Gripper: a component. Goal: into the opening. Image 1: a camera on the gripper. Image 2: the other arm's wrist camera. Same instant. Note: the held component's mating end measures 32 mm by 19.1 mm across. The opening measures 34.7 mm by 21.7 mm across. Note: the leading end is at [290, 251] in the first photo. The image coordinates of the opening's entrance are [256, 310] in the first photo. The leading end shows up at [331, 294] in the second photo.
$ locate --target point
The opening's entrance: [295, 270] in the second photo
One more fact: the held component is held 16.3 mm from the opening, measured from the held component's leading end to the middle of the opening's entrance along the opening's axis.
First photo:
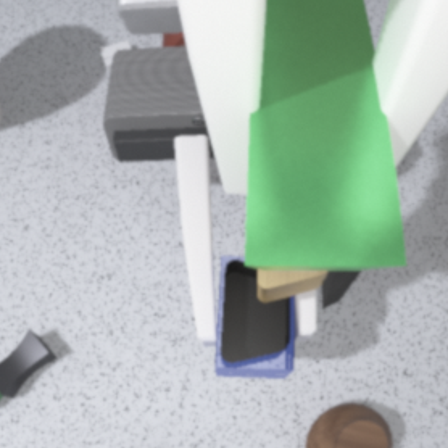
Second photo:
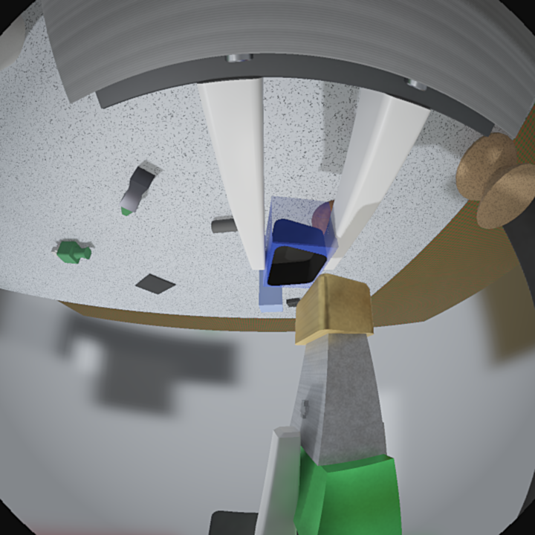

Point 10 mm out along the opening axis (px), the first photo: [258, 301]
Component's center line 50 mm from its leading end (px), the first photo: [306, 166]
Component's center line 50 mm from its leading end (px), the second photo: [328, 443]
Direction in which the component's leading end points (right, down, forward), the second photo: [0.07, -0.89, 0.45]
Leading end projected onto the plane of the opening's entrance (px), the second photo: [326, 253]
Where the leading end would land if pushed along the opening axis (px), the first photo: [284, 270]
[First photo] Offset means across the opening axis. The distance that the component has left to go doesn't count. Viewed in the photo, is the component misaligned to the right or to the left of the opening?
Right
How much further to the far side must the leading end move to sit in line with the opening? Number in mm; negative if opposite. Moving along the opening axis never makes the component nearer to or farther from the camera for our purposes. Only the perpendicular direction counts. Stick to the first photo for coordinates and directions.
-15.8
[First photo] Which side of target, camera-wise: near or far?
Far.
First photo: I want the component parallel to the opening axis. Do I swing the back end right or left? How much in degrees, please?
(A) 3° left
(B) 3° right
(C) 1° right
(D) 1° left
B
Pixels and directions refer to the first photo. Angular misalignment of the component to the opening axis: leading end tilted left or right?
Right
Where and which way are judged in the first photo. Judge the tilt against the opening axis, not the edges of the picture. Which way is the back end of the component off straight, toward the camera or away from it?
Toward the camera, by 3°.
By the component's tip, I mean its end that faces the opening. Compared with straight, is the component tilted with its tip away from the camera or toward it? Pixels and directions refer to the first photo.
It's tilted with its tip away from the camera.
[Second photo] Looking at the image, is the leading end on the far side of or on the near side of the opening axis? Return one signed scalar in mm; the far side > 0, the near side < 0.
-10.6
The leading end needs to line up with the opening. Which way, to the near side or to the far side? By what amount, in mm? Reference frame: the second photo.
Far side, 10.6 mm
